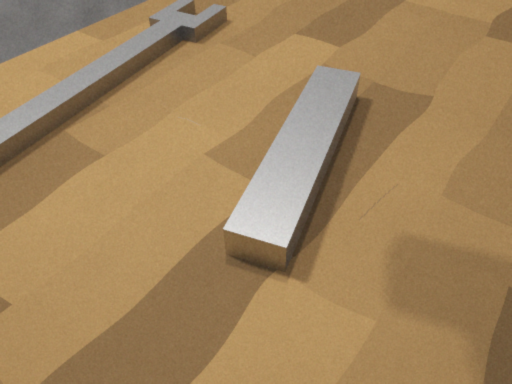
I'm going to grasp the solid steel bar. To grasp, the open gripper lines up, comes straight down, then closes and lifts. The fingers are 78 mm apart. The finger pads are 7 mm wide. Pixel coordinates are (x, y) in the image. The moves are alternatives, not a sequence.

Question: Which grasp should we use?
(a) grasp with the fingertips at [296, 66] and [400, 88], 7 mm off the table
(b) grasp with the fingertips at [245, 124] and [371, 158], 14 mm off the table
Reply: (b)
